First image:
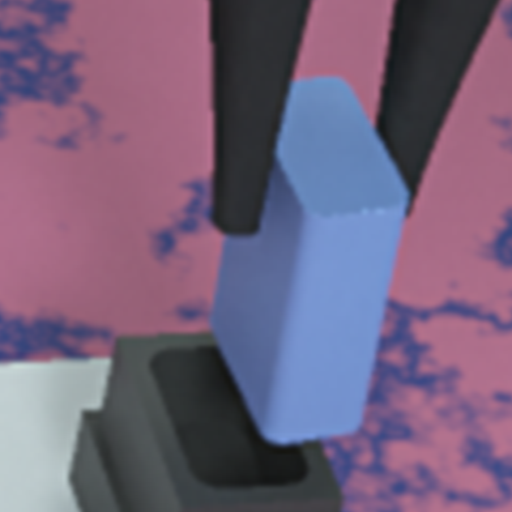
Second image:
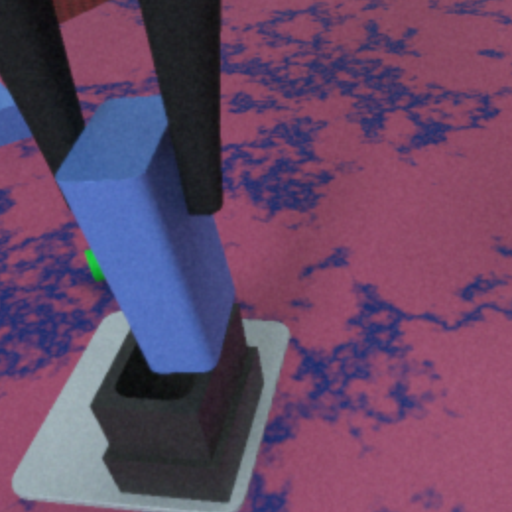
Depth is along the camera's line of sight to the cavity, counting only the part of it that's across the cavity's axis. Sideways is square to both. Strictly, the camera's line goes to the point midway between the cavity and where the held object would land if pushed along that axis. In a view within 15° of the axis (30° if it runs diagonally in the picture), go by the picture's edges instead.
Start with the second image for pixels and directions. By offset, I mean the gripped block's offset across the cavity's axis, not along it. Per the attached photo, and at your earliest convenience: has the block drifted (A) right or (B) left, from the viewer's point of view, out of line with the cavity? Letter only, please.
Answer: A
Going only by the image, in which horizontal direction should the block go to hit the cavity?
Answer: Leftward
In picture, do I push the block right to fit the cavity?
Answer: No
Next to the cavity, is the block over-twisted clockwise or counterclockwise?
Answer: counterclockwise
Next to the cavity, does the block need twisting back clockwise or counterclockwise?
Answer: clockwise
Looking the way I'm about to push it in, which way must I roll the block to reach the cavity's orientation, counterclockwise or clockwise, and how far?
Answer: Clockwise, 4°.
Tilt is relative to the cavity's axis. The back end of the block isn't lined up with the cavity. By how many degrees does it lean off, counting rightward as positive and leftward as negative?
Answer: -4°
